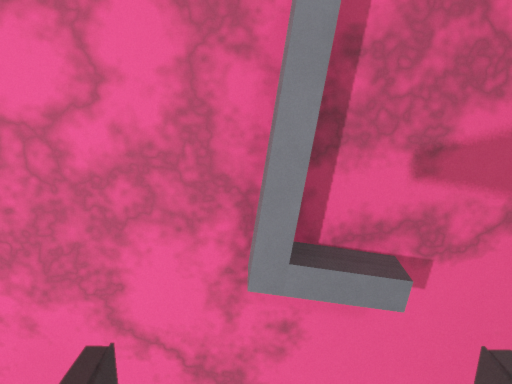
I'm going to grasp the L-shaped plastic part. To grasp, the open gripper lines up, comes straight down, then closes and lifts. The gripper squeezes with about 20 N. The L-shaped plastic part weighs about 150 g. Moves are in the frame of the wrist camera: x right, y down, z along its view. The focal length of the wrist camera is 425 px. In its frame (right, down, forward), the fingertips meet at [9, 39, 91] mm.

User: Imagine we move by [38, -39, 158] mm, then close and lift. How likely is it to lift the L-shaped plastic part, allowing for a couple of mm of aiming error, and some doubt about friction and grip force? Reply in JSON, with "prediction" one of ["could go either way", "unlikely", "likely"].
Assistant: {"prediction": "unlikely"}

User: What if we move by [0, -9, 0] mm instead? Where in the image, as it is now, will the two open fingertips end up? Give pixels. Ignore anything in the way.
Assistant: [117, 328] and [475, 331]
